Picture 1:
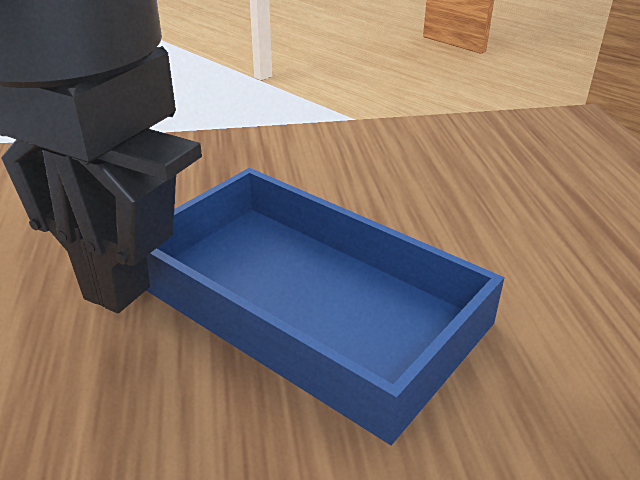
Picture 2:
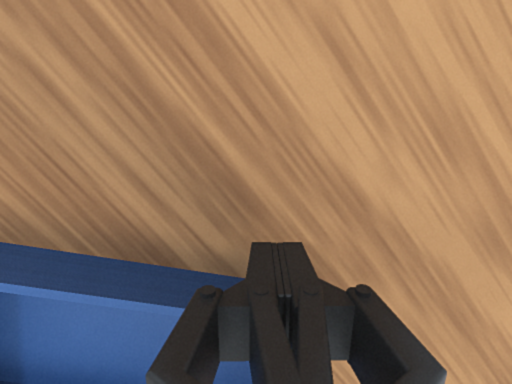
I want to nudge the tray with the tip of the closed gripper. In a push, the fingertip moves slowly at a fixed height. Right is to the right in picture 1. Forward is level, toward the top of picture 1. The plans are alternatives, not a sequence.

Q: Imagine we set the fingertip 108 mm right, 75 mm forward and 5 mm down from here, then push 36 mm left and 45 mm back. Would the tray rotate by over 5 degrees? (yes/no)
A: yes

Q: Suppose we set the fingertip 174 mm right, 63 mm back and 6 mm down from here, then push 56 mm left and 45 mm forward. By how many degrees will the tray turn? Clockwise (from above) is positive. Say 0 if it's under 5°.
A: 0

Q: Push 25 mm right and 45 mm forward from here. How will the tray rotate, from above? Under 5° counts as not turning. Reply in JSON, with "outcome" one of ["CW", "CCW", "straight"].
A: {"outcome": "CW"}

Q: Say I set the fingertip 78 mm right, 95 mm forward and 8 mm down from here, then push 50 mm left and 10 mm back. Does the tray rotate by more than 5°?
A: Yes

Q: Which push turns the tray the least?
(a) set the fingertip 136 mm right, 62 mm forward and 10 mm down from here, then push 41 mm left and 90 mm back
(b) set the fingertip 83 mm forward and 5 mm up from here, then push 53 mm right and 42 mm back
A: (b)

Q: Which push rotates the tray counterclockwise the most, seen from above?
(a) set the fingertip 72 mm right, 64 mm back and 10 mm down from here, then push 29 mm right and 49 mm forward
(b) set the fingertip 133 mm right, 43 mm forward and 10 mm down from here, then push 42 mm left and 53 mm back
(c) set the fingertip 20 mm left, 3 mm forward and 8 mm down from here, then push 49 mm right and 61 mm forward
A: (a)
